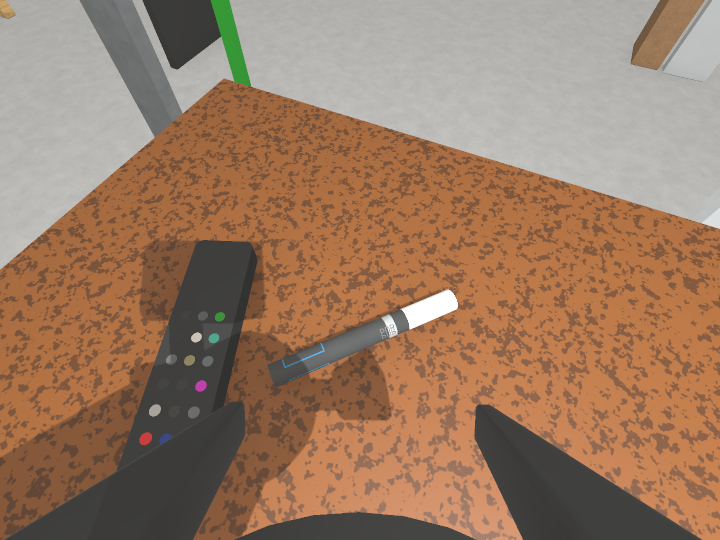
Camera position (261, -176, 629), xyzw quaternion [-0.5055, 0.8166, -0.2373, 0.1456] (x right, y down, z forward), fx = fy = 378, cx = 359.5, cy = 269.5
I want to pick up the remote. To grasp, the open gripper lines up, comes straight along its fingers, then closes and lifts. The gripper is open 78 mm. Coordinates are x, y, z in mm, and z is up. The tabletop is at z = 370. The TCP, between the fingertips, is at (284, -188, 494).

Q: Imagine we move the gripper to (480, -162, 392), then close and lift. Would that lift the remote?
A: No.
